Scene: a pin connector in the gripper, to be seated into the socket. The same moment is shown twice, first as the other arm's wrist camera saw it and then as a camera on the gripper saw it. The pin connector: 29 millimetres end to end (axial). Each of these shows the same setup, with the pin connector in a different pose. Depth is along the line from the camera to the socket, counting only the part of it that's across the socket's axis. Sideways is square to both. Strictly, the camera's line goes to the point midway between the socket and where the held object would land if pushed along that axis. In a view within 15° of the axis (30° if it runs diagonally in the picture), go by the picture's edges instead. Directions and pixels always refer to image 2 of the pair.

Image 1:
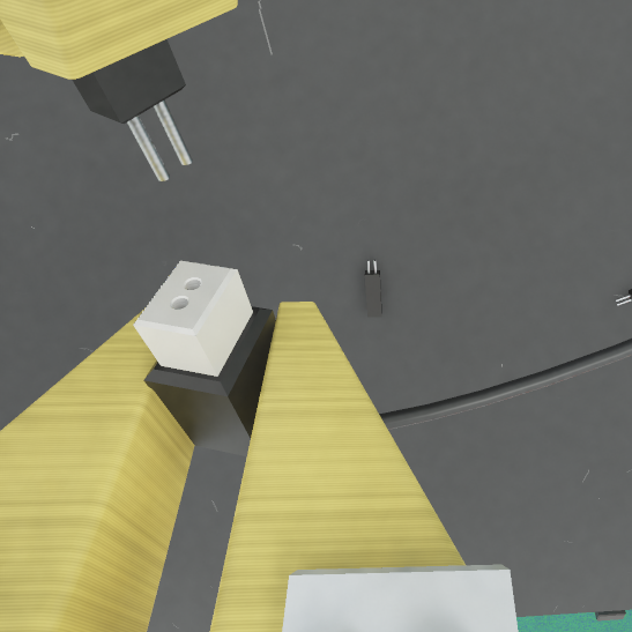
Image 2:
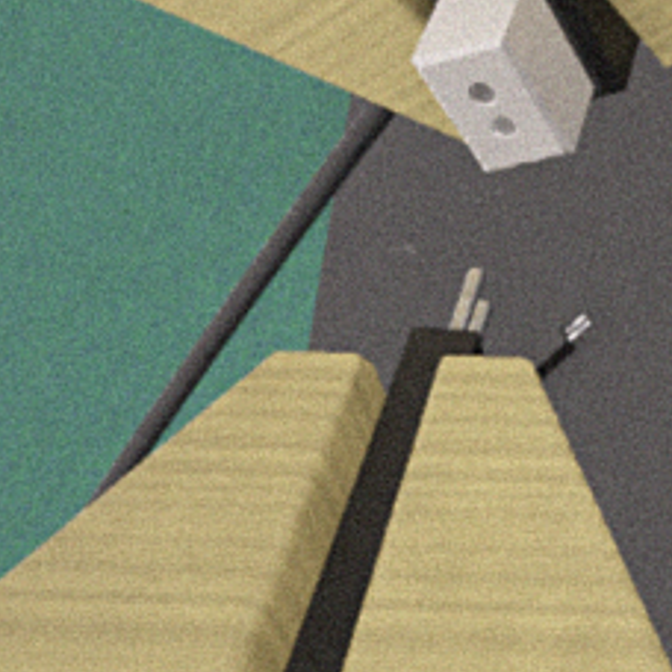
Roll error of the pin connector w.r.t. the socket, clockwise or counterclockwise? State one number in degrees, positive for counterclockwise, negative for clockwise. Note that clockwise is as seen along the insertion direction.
-20

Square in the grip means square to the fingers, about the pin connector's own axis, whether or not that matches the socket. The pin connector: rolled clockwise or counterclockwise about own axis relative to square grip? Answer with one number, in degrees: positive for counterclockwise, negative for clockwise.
-1

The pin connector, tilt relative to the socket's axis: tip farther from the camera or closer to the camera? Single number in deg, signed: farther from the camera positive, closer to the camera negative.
4

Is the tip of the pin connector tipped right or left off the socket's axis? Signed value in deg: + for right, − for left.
0

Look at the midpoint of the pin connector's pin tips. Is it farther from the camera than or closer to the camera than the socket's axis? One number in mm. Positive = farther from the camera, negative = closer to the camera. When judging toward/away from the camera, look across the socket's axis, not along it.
4

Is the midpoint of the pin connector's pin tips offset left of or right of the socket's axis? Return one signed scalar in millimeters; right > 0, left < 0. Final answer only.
3
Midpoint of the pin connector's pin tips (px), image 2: (481, 290)
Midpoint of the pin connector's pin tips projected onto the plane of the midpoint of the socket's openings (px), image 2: (521, 170)

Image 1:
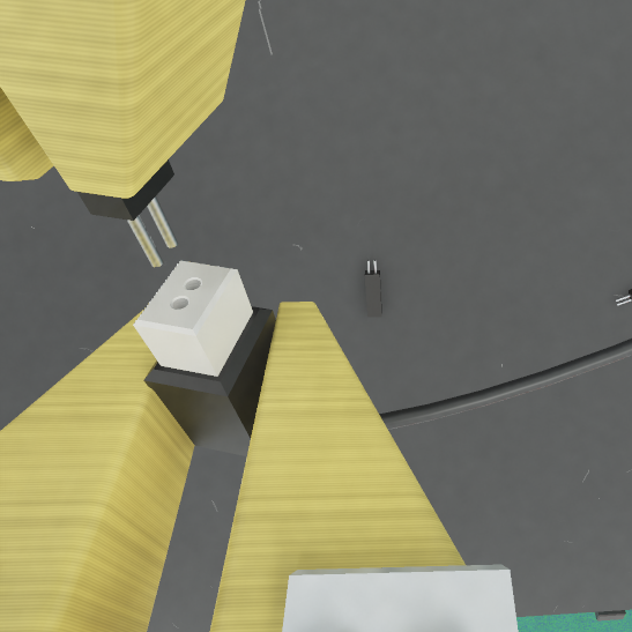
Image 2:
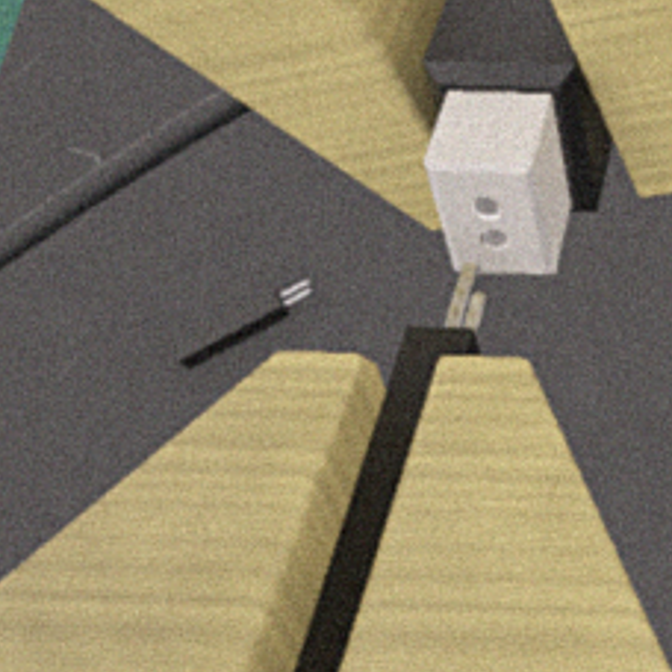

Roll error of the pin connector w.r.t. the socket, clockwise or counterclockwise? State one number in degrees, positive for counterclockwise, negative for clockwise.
0

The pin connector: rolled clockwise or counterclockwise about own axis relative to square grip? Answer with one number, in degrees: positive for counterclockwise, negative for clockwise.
0

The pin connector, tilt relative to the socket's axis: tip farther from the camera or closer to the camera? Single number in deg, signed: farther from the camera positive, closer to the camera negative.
0

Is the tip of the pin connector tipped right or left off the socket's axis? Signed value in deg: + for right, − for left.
0

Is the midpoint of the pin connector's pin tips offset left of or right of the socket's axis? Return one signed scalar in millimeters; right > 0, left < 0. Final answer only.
0
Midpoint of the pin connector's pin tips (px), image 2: (475, 283)
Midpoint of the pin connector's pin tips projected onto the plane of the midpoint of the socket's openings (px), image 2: (492, 224)

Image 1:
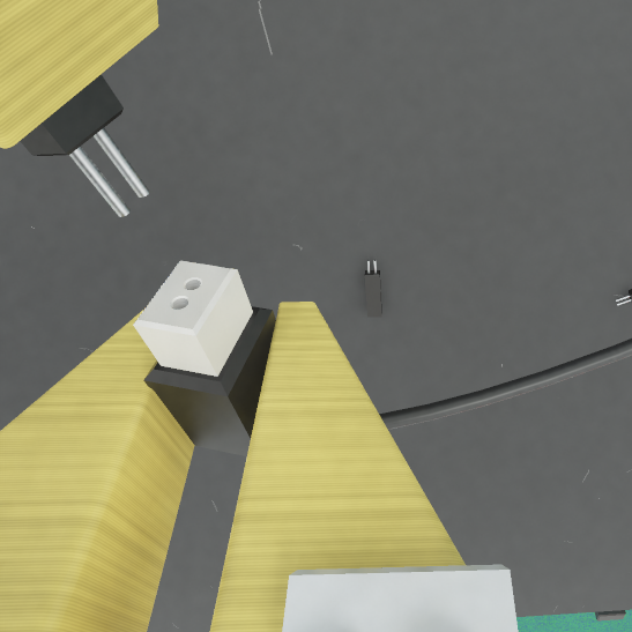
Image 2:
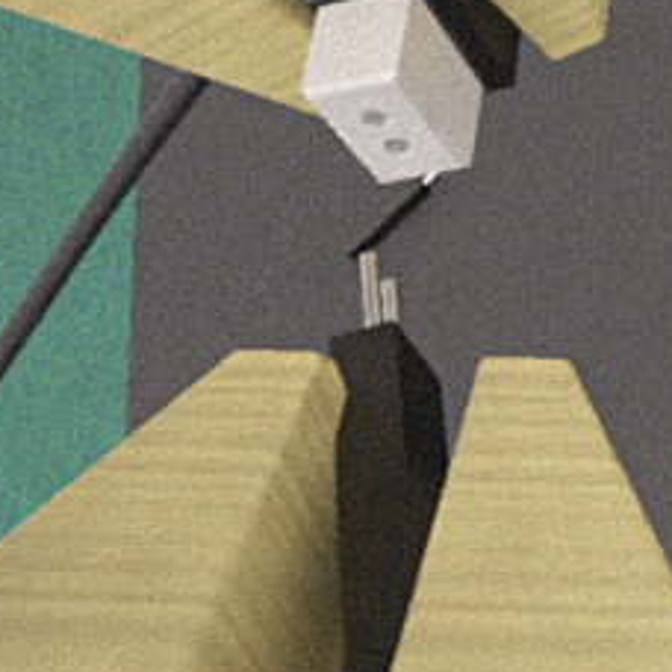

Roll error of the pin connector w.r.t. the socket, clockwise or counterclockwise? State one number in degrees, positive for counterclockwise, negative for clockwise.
-6

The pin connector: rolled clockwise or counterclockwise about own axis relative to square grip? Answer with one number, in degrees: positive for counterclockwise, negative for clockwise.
9

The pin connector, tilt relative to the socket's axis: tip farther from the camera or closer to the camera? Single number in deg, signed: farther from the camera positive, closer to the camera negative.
8

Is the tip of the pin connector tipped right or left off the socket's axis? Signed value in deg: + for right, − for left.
-10

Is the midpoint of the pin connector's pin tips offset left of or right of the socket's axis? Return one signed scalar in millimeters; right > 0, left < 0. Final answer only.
1
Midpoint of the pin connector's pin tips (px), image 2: (380, 271)
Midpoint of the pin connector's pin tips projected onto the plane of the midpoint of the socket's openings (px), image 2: (405, 135)
